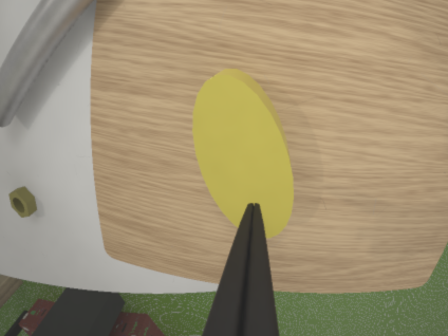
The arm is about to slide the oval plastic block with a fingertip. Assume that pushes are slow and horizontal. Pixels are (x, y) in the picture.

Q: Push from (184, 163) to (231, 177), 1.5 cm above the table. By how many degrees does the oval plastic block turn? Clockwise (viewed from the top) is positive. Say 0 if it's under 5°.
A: -18
